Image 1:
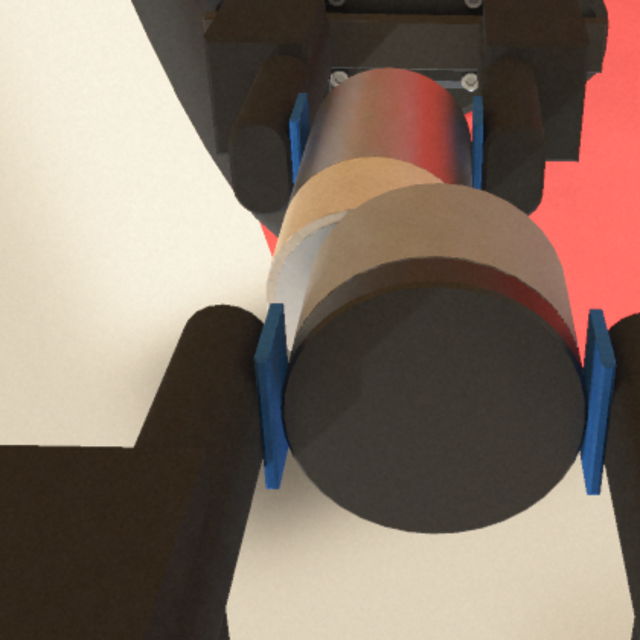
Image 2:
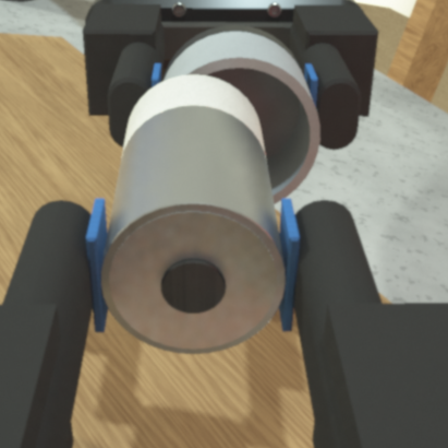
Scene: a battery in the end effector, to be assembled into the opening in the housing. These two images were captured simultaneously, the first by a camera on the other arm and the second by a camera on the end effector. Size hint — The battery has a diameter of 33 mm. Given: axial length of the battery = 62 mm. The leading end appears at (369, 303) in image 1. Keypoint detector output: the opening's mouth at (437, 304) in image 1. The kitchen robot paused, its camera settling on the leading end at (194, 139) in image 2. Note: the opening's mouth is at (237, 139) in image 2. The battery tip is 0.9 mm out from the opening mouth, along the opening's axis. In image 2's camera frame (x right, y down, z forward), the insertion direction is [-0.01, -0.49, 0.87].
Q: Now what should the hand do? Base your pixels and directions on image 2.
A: Swing the battery's rear end 2.9° to the near side, pivoting on its leading end. Shift the battery 11 mm right. Then push it straight in.
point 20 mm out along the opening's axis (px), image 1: (438, 248)
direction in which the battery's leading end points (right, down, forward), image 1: [-0.02, 0.58, -0.82]
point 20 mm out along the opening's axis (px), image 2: (241, 173)
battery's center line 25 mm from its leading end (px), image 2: (193, 187)
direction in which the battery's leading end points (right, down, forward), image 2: [-0.01, -0.54, 0.84]
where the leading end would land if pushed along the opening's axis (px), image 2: (194, 137)
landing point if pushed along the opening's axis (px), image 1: (369, 306)

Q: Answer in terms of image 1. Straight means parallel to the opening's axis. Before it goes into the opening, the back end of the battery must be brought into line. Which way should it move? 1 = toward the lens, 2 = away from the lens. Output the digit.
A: 2

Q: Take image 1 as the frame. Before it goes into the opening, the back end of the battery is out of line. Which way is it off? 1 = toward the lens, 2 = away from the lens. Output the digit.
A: 1

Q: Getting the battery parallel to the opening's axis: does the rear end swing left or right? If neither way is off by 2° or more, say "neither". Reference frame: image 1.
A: neither
